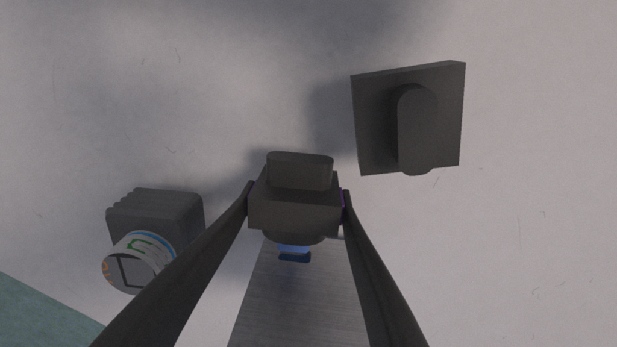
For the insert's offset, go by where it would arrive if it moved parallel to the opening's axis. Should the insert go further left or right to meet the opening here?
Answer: right
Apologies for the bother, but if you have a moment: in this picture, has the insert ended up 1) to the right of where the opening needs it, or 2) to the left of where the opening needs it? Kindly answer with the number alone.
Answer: 2
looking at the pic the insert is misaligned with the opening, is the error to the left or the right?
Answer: to the left
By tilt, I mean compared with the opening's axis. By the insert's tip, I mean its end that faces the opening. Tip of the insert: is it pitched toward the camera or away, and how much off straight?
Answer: Toward, 2°
